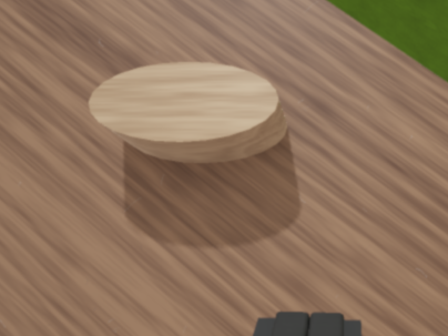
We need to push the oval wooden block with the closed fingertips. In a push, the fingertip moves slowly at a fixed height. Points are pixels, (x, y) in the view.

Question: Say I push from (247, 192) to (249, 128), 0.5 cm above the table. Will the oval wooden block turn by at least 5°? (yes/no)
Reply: yes
